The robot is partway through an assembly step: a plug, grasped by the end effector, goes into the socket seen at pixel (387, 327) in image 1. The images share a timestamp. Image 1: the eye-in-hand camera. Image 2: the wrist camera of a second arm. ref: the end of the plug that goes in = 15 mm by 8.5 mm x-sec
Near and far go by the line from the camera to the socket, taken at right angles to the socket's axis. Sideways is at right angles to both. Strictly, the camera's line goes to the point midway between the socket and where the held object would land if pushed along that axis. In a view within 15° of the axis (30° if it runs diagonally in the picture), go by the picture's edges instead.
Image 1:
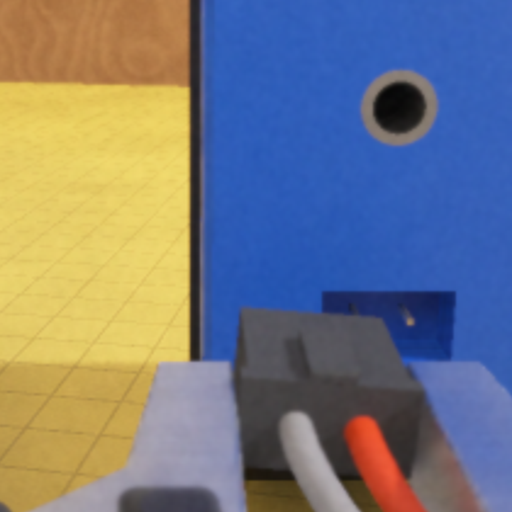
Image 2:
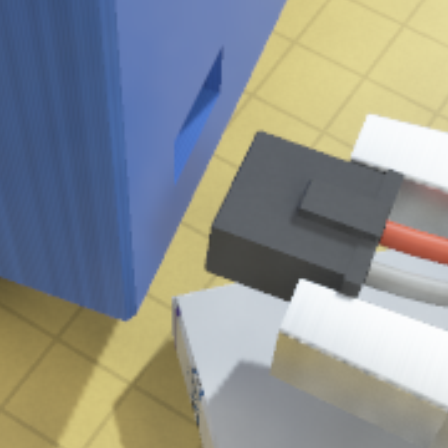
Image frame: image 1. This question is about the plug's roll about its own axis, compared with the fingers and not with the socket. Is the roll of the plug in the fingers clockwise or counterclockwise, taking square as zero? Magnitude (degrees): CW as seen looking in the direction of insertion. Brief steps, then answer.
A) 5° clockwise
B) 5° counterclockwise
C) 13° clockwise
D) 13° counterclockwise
Across its leading end, its midline runs from (236, 342) to (375, 353)
Square in the fingers, that would run from (235, 347) to (376, 347)
So it's rolled about 5° clockwise
Answer: A
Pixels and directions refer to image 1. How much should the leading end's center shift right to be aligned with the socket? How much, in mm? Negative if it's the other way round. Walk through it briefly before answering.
Leading end at (305, 347), socket at (387, 327)
Gap along the axis ≈ 8.0 mm
Pushed straight in, it lands at (298, 321)
Its miss has a component of 80.0 px left
Scale that way ≈ 8.73 px/mm
Offset = 80.0 / 8.73 = 9.2 mm
Answer: 9.2
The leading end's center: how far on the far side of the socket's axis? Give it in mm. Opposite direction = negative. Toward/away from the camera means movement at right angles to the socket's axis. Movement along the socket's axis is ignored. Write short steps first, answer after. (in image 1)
Image 1: leading end at (305, 347), socket at (387, 327)
Image 2: leading end at (230, 199), socket at (198, 115)
Let g be the gap along the axis, d the offset away from image 1's camera, and s the offset to the right in image 1
s ≈ -9.2 mm
In image 1 it looks -1.9 mm out along the axis: 0.4 g + 0.91 d + 0.09 s = -1.9
In image 2 it looks 6.3 mm out along the axis: 0.98 g + 0.21 d + 0.05 s = 6.3
Solving: g = 7.9 mm, d = -4.6 mm
Answer: -4.6
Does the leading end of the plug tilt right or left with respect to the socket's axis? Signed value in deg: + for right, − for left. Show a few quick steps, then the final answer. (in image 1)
Leading end at (305, 347)
10 mm back along its center line: (317, 390)
If it were straight, that would be at (317, 386)
The difference has a component of 1.7 px left
At about 10.28 px/mm, that's 1.7 / 10.28 = 0.2 mm
Its rear end leans asin(0.2 / 10) = 1° that way, so its leading end points right
Answer: 1
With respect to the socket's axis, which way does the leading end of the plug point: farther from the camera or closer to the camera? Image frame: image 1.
Closer
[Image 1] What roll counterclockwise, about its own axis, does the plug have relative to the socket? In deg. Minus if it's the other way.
-5
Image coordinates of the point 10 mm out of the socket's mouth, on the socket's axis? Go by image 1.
(405, 361)
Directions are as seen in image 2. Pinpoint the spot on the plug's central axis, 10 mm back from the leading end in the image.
(312, 229)
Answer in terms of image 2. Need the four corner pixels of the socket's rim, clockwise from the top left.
(222, 44), (220, 92), (174, 186), (174, 141)
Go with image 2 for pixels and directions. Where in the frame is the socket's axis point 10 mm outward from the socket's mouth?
(277, 141)
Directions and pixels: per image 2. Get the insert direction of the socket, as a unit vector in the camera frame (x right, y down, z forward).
[-0.93, -0.34, 0.16]
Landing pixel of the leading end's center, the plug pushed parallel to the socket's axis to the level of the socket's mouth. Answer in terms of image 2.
(165, 178)
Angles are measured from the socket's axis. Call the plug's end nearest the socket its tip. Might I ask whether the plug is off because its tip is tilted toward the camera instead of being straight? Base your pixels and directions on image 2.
Yes
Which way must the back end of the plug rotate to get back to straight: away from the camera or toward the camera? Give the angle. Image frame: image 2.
Toward the camera, 2°
